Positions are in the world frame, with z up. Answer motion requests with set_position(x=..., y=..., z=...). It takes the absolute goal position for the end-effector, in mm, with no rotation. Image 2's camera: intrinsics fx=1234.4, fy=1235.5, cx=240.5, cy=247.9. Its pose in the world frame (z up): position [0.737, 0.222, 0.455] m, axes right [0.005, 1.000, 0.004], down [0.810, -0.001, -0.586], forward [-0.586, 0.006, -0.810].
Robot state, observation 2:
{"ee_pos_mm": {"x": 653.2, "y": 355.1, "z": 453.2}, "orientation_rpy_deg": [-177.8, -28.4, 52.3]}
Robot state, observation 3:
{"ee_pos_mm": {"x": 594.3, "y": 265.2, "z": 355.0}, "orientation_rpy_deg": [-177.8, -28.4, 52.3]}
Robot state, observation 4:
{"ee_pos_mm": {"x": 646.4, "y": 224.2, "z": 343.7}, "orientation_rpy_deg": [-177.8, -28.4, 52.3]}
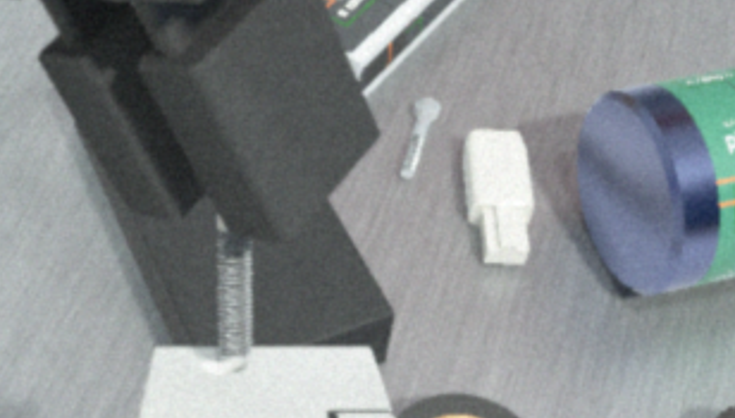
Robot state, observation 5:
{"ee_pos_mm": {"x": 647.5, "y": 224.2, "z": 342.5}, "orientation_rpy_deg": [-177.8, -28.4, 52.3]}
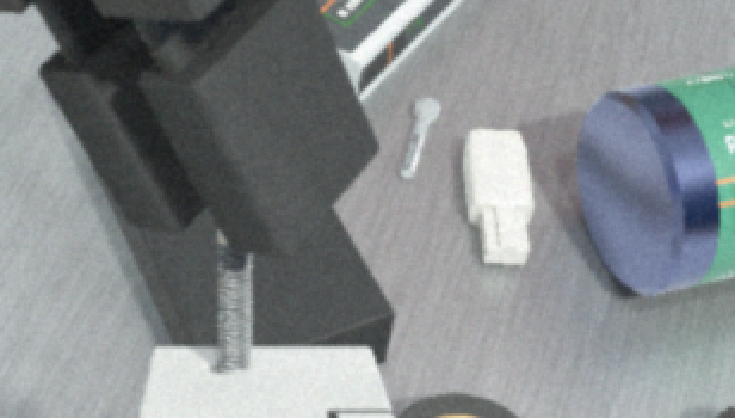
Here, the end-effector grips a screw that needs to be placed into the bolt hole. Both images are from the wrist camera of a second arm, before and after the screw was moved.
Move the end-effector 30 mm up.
set_position(x=647.5, y=224.2, z=372.5)
